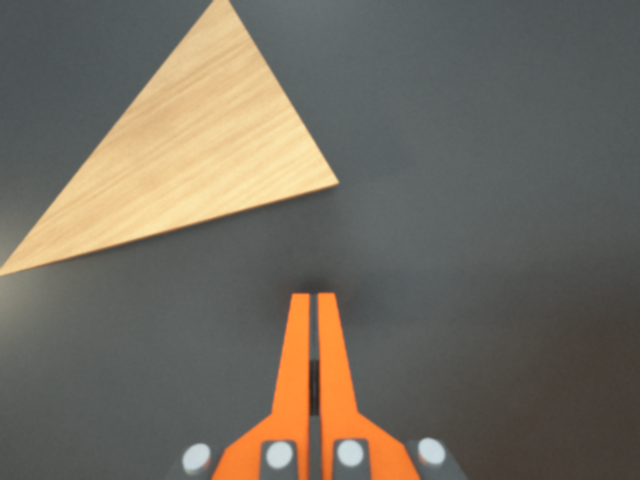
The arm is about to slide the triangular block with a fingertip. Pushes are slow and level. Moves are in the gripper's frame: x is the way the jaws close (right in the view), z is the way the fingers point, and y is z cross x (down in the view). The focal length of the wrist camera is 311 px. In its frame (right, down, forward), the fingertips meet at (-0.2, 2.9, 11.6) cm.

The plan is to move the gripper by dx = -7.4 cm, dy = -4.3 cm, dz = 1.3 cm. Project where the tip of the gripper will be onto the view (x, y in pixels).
(102, 197)

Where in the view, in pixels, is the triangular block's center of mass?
(193, 158)

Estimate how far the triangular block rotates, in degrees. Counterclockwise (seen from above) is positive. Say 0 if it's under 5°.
-30

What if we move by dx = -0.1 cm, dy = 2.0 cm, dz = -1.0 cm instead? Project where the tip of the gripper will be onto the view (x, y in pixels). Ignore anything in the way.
(312, 379)

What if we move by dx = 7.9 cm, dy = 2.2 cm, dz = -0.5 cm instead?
(518, 370)
